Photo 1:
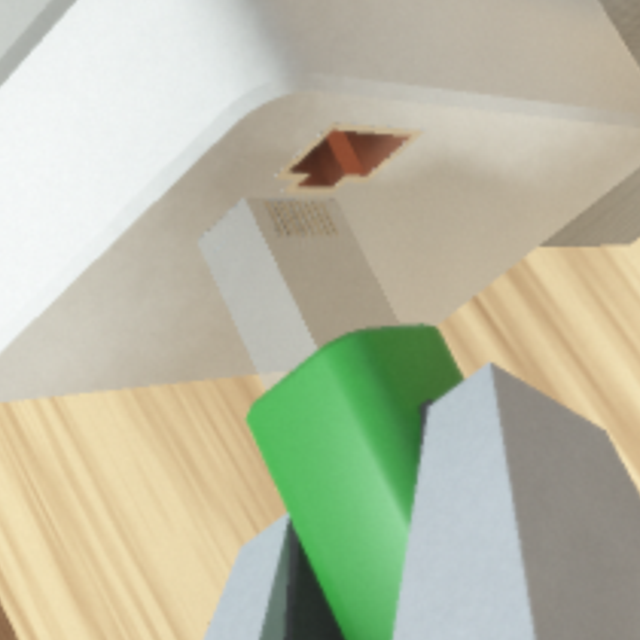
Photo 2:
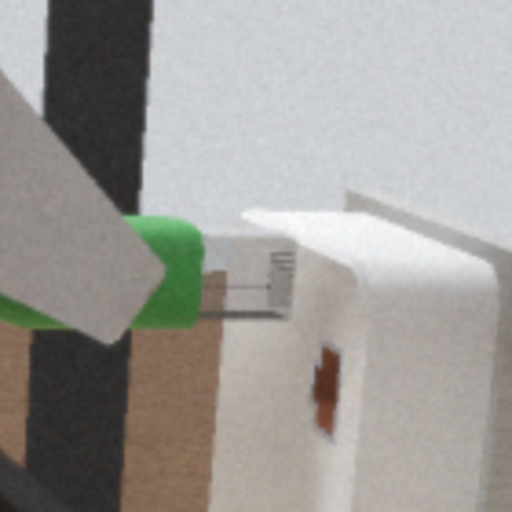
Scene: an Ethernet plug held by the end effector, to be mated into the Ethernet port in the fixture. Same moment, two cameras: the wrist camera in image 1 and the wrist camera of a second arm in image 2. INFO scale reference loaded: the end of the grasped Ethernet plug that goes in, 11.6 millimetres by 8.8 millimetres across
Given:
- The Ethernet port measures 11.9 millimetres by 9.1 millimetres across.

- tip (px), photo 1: (267, 218)
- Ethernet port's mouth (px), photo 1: (350, 153)
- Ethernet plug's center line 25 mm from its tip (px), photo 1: (392, 475)
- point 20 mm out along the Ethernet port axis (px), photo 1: (441, 329)
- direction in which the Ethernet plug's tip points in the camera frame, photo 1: [-0.45, -0.83, 0.33]
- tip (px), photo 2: (287, 274)
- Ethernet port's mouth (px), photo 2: (328, 391)
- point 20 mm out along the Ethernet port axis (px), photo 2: (197, 391)
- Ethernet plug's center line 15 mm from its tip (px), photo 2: (186, 273)
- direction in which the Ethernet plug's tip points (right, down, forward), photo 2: [0.95, -0.04, 0.30]
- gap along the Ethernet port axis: 8.0 mm
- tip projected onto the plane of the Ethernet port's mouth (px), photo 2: (340, 275)
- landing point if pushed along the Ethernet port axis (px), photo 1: (230, 143)
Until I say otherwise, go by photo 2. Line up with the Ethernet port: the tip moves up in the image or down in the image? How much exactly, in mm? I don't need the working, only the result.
down, 16.4 mm
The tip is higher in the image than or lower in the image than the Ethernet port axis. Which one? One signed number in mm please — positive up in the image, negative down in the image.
16.4
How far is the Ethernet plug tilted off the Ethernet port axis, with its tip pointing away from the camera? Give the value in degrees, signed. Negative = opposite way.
0.0
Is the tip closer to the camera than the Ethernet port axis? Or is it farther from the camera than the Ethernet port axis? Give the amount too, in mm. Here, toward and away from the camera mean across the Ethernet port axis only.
closer, 3.7 mm
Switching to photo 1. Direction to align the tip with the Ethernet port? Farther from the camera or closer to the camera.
farther
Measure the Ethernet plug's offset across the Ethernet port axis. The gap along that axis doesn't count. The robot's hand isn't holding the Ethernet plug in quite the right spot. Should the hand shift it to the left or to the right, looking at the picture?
It should shift it to the right.
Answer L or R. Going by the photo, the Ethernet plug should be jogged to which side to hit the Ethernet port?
R
